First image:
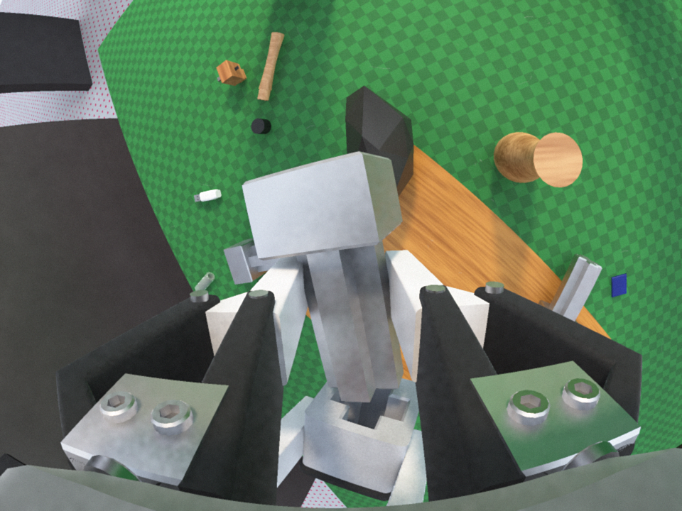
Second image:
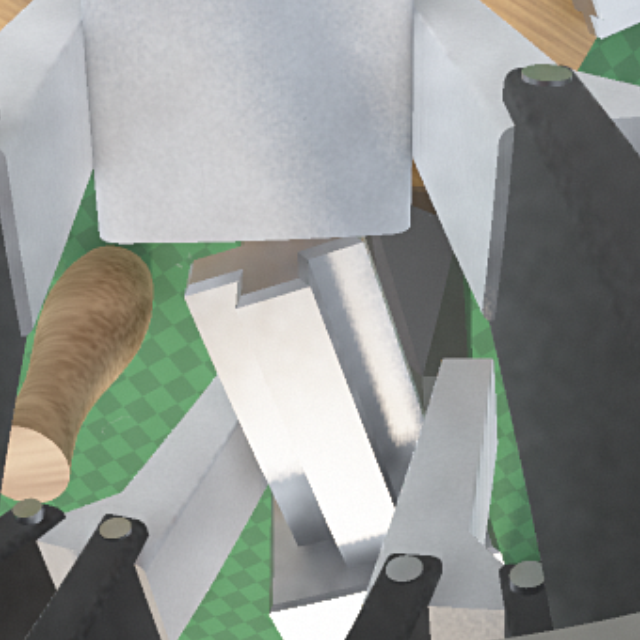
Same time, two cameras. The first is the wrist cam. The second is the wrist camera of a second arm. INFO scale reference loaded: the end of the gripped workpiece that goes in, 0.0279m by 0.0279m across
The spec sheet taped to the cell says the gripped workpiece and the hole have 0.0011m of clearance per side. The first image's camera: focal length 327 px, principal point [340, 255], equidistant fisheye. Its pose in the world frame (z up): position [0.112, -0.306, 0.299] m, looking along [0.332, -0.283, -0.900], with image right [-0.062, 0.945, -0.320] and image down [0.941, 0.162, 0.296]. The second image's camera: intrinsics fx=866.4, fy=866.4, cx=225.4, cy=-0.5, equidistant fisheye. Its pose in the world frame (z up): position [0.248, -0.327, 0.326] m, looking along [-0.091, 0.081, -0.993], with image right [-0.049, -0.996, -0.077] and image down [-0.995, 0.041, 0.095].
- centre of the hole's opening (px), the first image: [370, 399]
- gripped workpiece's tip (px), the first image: [366, 382]
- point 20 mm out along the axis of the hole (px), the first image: [377, 360]
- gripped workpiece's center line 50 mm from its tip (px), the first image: [341, 260]
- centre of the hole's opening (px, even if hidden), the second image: [253, 184]
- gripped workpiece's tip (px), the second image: [270, 248]
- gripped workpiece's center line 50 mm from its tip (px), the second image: [361, 482]
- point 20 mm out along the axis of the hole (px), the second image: [257, 299]
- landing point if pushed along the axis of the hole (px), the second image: [268, 188]
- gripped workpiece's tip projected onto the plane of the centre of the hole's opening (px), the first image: [363, 401]
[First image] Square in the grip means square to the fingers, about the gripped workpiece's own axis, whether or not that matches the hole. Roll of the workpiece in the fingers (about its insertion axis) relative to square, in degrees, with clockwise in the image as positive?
20°
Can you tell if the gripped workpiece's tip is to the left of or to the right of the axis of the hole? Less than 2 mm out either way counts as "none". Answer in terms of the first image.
left
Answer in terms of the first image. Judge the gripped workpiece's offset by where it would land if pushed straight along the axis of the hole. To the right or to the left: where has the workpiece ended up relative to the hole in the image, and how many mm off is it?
To the left, 2.6 mm
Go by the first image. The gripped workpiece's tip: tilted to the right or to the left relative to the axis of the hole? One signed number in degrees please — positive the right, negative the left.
18
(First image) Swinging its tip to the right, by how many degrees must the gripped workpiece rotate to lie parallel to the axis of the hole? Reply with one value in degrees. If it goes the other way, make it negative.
-18
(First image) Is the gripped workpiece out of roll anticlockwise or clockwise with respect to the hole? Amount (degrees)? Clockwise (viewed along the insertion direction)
anticlockwise, 2°
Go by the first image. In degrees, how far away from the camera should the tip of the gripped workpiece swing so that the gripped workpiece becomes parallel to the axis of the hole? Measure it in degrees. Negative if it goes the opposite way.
3
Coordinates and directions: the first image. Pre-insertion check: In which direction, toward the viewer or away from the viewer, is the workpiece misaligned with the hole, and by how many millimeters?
Toward the viewer, 1.6 mm
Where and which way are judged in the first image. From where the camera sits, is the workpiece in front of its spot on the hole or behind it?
in front
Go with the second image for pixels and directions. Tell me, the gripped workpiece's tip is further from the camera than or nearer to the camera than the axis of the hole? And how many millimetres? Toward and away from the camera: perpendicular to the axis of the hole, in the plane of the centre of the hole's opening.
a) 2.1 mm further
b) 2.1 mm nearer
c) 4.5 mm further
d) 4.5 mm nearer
b
